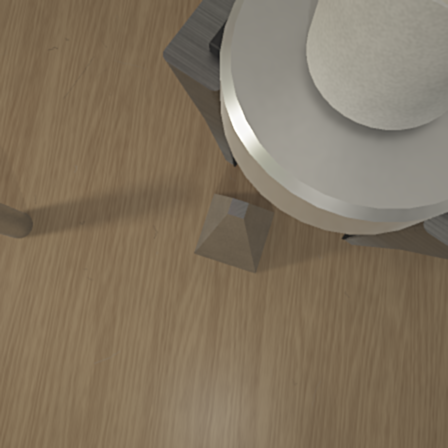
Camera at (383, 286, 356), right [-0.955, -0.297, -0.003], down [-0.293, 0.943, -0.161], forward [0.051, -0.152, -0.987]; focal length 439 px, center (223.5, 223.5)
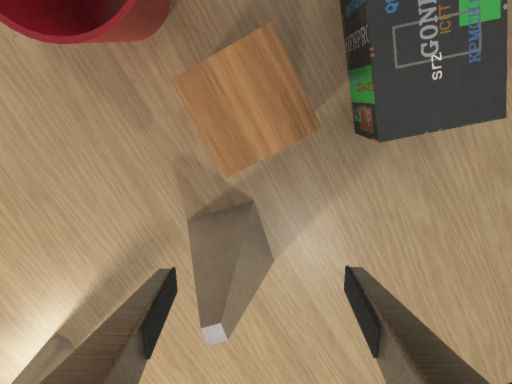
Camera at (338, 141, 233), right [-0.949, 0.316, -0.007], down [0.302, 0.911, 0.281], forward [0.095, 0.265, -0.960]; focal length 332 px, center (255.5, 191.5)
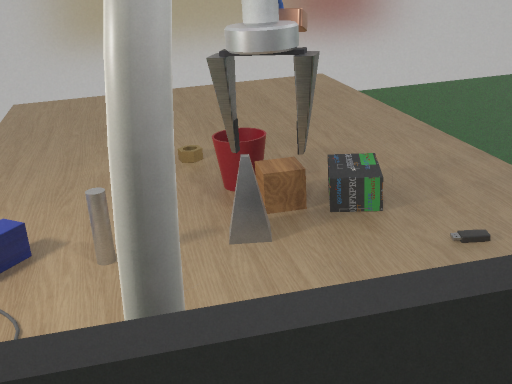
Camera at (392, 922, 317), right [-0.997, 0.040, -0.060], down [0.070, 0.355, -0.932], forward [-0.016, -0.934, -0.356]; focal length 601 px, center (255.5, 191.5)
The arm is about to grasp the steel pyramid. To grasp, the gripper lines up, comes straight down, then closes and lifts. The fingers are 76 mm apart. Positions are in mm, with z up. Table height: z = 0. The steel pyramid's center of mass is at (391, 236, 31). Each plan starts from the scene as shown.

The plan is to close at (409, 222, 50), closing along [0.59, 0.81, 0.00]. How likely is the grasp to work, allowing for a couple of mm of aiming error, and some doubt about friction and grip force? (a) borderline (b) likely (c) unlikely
c

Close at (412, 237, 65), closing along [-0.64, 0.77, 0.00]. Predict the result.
It slips out as the fingers close.

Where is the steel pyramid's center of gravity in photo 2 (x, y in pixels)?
(227, 260)
